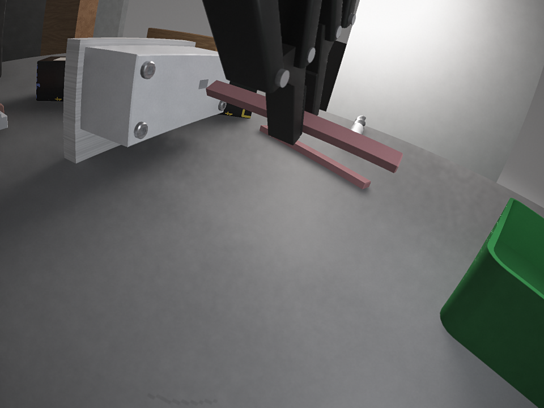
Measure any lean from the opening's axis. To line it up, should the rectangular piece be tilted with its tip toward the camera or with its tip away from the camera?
Tilt it 9° with its tip toward the camera.
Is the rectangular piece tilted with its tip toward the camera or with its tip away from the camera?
It's tilted 9° with its tip away from the camera.
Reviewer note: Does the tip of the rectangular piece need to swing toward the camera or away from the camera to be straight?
The tip needs to swing 9° toward the camera.
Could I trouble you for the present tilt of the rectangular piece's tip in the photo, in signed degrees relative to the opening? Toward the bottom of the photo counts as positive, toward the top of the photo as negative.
-3°
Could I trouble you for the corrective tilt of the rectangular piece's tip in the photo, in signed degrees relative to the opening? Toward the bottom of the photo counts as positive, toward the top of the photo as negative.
+3°
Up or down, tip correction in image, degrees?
Down 3°
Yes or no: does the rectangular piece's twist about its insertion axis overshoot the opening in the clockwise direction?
No
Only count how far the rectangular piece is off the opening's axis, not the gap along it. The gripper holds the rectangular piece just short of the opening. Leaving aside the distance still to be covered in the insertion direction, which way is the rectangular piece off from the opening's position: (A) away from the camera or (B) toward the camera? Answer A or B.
B
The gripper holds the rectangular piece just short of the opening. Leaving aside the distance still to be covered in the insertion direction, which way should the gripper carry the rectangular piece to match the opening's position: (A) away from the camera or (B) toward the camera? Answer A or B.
A
